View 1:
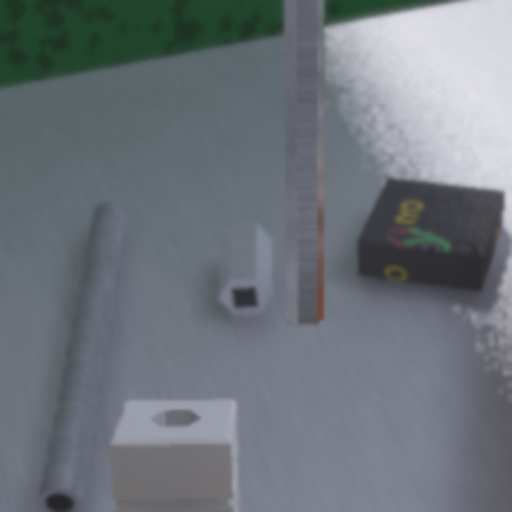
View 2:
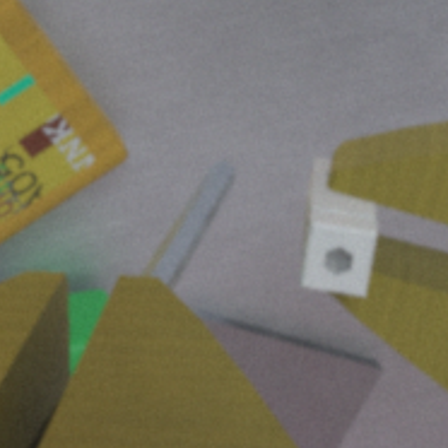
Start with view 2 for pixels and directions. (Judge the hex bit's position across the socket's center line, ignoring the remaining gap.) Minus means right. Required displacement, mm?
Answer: -18 mm
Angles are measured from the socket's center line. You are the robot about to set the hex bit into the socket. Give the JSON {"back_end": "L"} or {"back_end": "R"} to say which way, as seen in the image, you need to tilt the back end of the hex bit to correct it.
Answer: {"back_end": "R"}
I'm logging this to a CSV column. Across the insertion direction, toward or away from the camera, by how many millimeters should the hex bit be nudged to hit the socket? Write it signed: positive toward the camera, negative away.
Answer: -13
